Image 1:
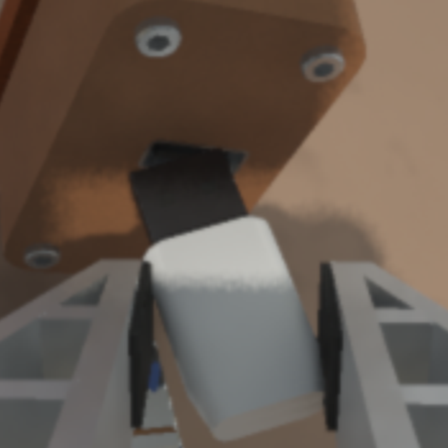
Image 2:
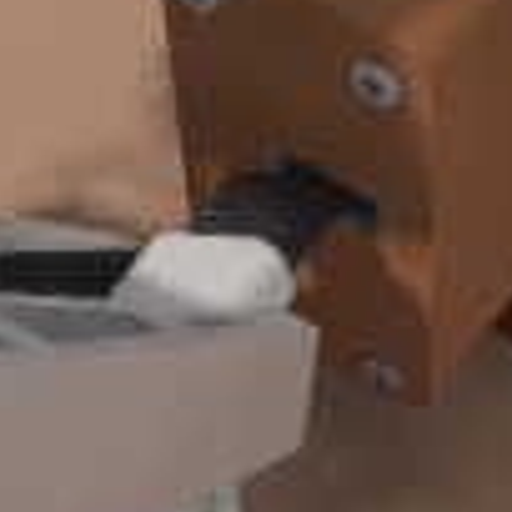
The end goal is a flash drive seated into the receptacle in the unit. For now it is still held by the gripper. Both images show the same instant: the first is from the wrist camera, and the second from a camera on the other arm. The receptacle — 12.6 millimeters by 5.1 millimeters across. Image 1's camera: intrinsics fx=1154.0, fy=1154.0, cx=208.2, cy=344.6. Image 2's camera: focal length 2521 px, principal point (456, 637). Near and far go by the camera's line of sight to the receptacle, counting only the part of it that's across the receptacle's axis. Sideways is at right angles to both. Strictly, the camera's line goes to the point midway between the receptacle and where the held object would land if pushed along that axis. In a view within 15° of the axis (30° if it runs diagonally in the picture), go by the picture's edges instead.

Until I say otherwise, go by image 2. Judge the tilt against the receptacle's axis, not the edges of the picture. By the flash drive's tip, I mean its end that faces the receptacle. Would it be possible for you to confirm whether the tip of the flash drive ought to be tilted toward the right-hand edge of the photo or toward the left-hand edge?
It ought to be tilted toward the right-hand edge.

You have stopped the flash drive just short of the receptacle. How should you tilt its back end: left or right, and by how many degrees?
Left, 3°

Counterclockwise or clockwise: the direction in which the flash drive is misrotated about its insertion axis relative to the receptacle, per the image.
counterclockwise

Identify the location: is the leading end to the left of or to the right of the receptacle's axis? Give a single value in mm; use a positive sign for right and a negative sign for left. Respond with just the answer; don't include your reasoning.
-3.0

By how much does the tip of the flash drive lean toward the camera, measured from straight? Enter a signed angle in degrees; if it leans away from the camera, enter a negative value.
-10°

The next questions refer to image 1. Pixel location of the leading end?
(176, 169)

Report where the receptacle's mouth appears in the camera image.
(194, 159)

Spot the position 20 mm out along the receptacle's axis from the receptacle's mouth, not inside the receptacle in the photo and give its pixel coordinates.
(217, 297)

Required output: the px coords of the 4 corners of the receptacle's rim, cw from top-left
(154, 141), (246, 153), (231, 175), (141, 165)

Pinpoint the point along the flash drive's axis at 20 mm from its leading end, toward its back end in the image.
(225, 299)

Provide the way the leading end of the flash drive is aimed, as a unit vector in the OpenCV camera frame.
[-0.30, -0.83, 0.47]

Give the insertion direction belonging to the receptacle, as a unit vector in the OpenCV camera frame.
[-0.14, -0.90, 0.42]

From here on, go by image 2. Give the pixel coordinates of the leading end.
(286, 189)

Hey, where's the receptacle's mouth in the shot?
(325, 191)

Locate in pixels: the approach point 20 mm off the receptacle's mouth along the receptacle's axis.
(205, 326)

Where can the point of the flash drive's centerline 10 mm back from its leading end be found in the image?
(236, 251)

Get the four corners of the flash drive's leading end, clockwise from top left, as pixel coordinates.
(229, 168), (328, 172), (343, 210), (245, 204)

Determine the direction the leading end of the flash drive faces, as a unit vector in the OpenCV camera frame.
[0.44, -0.71, 0.55]

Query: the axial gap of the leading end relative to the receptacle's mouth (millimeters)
2.4

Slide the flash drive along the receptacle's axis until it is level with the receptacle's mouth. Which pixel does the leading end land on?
(300, 173)

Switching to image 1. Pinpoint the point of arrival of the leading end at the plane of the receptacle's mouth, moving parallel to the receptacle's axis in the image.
(173, 153)

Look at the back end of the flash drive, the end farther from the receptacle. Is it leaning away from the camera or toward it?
Toward it
